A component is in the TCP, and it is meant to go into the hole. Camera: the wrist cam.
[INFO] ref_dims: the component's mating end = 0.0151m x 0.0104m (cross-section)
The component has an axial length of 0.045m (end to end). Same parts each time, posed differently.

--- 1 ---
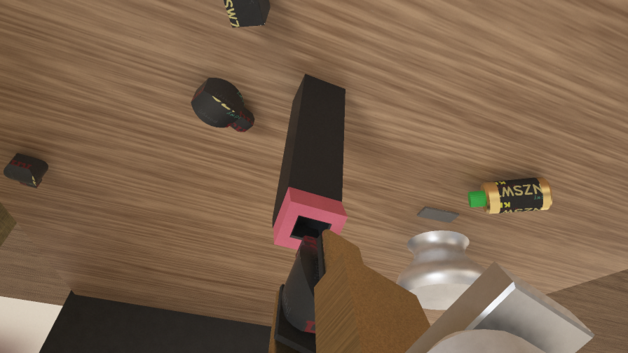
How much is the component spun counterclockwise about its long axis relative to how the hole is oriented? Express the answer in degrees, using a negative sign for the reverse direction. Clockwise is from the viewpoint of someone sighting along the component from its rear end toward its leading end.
0
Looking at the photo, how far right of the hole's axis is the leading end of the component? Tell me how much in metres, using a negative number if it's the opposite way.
-0.0001
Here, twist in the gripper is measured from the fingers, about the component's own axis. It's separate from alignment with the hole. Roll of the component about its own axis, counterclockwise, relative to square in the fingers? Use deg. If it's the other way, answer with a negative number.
14
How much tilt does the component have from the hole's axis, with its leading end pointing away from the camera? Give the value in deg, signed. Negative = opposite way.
0
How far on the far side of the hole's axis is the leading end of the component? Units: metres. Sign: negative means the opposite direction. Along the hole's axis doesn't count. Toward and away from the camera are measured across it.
0.0001

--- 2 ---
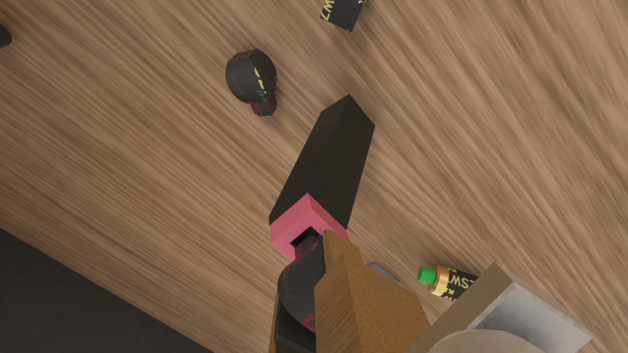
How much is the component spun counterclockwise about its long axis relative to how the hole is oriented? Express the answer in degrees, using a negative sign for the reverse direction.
0
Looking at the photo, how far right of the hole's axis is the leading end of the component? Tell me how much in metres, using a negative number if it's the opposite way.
0.0000
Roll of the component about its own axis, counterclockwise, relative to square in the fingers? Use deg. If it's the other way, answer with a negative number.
-14
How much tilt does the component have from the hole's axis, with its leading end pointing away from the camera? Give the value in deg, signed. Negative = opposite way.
0
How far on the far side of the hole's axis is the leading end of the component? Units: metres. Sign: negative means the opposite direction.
-0.0001

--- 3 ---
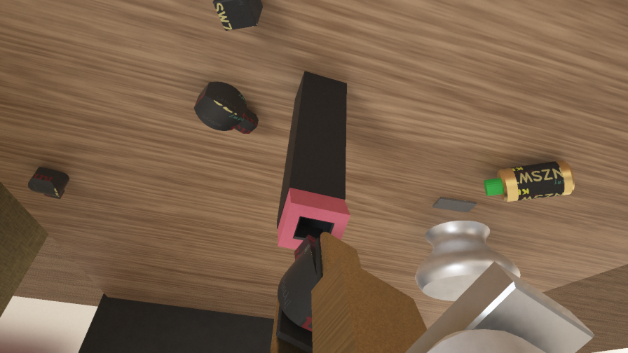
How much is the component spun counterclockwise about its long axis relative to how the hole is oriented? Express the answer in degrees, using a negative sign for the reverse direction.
-20
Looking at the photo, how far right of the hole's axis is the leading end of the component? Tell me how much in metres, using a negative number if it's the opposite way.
-0.0014
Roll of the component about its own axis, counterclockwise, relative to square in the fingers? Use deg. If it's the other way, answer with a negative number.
-2
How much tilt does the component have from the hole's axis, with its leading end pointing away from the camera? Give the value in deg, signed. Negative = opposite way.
0
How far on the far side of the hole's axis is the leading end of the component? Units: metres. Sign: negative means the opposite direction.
0.0011

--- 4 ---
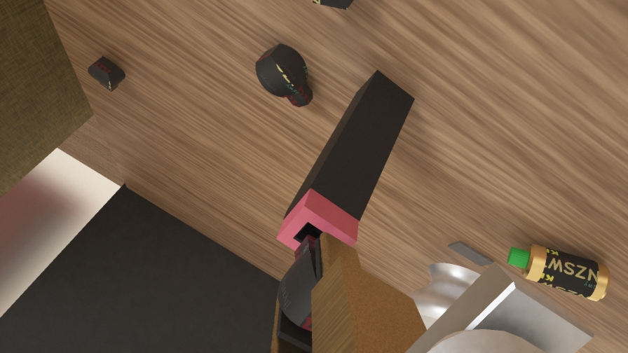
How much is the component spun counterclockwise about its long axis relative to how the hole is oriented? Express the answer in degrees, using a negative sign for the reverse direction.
0
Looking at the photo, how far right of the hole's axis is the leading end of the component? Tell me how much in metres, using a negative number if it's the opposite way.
-0.0004
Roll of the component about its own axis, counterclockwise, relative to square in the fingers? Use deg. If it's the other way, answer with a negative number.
0
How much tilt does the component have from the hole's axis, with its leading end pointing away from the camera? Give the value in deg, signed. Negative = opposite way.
9
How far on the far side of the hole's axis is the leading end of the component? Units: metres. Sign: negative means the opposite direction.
-0.0002

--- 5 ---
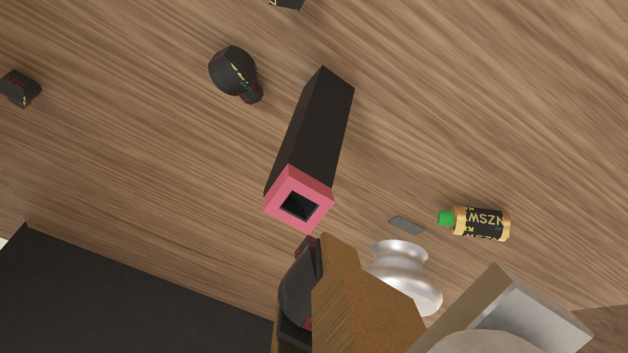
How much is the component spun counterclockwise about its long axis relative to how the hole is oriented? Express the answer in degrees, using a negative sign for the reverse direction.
0
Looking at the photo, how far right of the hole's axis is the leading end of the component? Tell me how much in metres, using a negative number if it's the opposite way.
0.0044
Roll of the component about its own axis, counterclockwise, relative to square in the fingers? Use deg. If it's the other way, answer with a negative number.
0
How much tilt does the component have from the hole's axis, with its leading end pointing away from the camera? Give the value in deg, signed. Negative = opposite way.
2
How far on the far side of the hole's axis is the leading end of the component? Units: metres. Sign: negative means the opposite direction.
0.0036

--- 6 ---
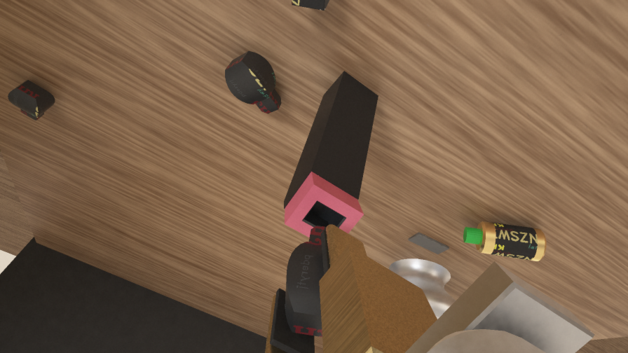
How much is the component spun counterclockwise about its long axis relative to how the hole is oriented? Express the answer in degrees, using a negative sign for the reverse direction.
30
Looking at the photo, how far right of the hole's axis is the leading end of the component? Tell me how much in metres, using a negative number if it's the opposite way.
0.0002
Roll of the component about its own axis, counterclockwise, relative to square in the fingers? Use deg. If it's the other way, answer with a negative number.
29
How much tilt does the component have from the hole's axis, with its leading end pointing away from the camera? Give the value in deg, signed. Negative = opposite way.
-12
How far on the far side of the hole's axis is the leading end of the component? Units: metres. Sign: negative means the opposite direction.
0.0002
